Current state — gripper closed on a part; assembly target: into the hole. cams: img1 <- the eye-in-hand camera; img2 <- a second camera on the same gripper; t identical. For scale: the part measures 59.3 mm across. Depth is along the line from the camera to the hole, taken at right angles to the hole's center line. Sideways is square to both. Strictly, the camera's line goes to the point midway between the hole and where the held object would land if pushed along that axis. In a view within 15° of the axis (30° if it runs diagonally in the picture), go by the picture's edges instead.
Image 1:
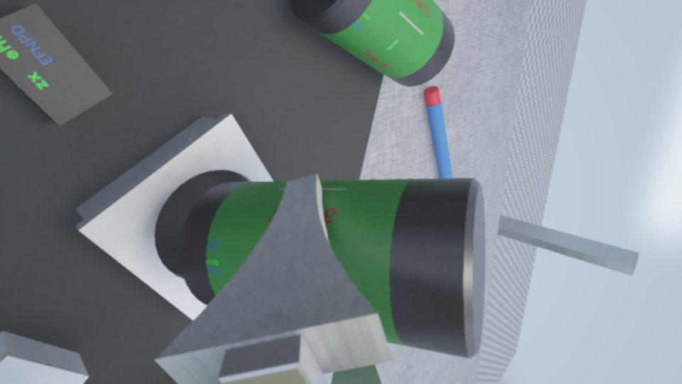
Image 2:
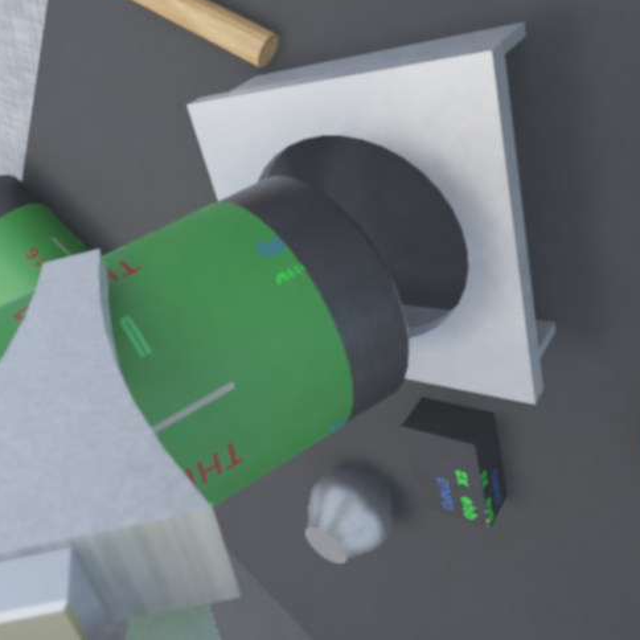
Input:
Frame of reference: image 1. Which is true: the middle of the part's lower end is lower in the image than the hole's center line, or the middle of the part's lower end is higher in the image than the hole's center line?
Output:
lower
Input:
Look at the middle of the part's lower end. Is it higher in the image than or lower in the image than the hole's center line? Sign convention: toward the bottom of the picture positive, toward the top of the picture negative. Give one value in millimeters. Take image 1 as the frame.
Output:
+3.6
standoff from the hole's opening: 19.6 mm
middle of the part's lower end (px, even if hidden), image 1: (229, 243)
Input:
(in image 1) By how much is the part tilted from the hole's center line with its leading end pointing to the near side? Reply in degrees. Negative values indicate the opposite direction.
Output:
+6.3
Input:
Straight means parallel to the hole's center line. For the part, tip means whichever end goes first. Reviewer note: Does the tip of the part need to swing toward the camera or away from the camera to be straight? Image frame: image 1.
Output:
The tip needs to swing 6.3° away from the camera.
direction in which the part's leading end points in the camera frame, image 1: [-0.90, 0.00, 0.44]
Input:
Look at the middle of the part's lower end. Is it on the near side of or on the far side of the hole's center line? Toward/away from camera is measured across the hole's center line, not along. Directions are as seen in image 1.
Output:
near side
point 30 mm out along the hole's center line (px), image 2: (284, 305)
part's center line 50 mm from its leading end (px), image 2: (143, 384)
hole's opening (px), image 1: (216, 226)
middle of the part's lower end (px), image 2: (322, 286)
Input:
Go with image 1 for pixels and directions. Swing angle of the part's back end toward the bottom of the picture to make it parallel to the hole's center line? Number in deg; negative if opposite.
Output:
+19.7
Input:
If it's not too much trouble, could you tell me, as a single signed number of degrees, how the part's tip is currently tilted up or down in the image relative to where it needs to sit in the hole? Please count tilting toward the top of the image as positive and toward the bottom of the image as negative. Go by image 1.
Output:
-19.7°
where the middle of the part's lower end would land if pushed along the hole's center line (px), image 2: (361, 247)
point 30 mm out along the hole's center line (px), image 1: (248, 245)
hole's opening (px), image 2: (347, 244)
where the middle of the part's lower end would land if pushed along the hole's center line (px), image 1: (210, 231)
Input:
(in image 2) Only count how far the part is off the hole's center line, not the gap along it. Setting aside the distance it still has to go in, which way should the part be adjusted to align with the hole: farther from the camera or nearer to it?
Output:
Farther
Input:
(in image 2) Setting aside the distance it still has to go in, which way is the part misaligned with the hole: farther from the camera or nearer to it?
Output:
Nearer
